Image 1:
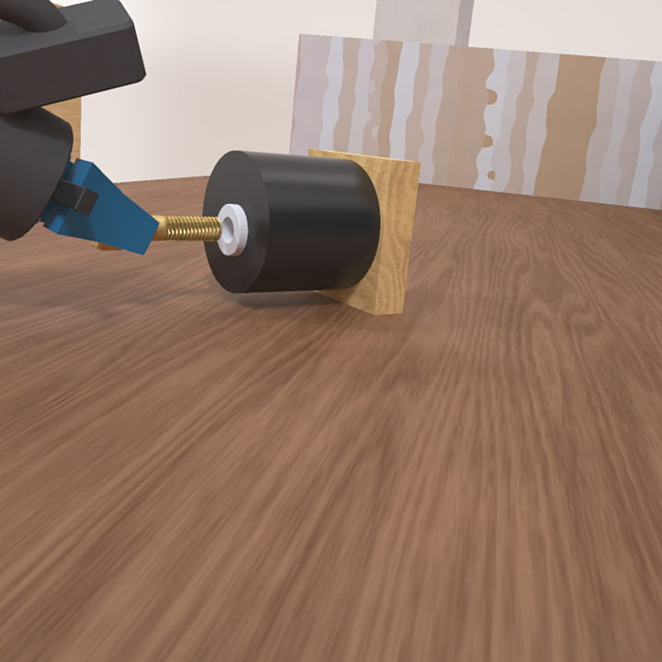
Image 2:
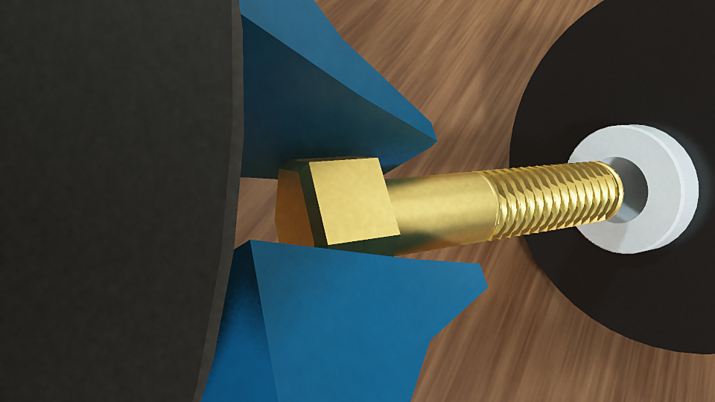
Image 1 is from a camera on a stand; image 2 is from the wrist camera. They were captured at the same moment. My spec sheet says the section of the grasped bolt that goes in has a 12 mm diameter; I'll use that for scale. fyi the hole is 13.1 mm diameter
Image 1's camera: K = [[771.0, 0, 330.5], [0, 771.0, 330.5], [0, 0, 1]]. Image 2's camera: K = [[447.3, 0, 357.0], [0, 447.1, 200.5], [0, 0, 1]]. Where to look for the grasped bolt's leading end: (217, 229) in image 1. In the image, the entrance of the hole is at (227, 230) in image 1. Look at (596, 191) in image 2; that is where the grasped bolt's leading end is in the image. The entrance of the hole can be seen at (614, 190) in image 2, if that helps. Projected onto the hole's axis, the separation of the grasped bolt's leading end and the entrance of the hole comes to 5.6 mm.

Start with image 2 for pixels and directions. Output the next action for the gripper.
It's lined up and straight, so guide it straight in.
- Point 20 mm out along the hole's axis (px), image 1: (189, 229)
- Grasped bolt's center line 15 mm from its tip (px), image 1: (188, 228)
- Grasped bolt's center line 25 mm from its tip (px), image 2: (493, 204)
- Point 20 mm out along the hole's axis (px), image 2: (539, 200)
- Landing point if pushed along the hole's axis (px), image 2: (615, 188)
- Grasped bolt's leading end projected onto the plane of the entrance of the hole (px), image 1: (227, 229)
